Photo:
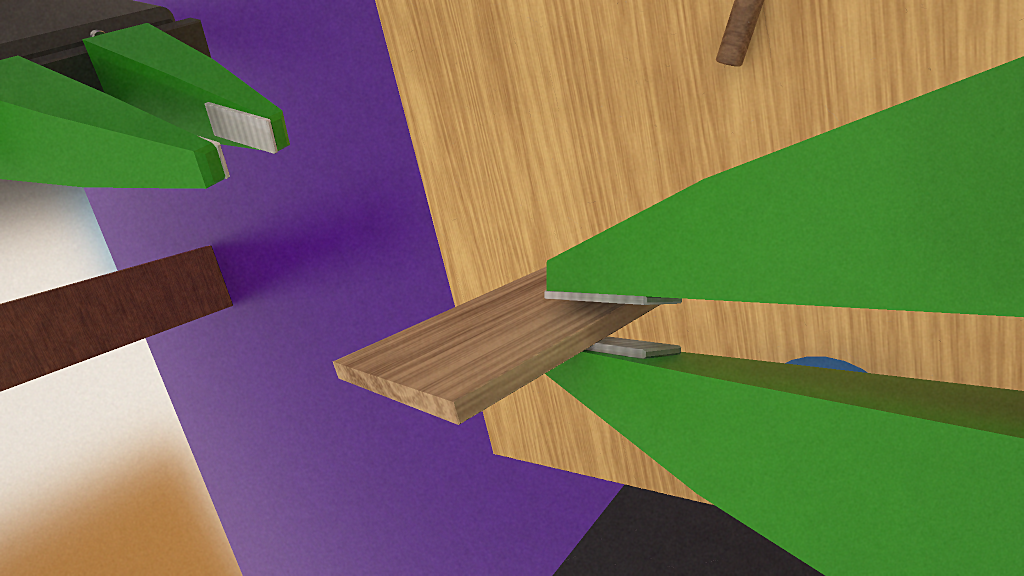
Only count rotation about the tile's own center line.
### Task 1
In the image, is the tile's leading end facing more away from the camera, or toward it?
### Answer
away
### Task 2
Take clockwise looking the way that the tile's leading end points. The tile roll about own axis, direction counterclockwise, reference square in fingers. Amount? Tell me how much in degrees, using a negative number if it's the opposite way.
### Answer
19.5
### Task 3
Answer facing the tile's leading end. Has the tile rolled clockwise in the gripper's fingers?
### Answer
yes
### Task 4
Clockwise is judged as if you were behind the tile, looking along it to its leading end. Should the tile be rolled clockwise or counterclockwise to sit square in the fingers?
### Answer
clockwise
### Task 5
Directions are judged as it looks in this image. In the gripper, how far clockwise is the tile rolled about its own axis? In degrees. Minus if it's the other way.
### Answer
-19.5
